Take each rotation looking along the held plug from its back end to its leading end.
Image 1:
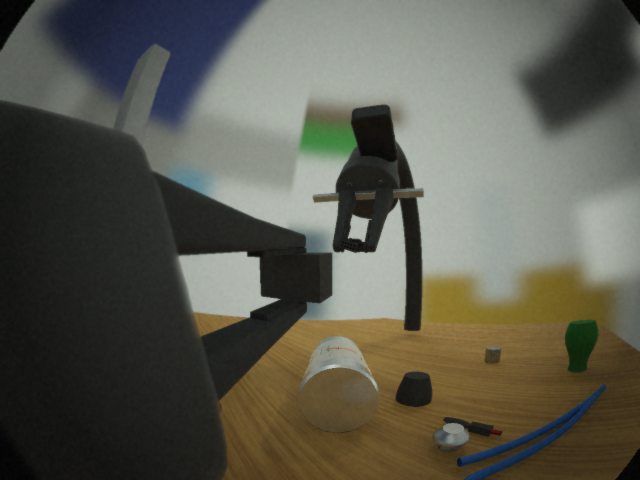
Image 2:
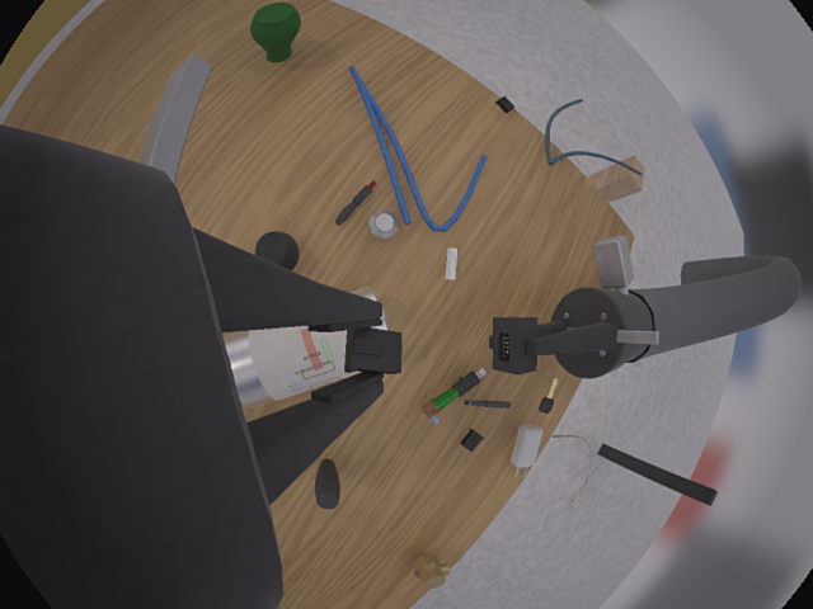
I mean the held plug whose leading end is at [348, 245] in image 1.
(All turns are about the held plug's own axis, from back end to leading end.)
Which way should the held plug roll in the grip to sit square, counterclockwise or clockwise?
clockwise

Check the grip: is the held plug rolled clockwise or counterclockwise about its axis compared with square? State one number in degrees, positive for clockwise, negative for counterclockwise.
-16

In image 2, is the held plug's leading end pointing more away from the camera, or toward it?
away

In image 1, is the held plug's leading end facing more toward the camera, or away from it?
toward
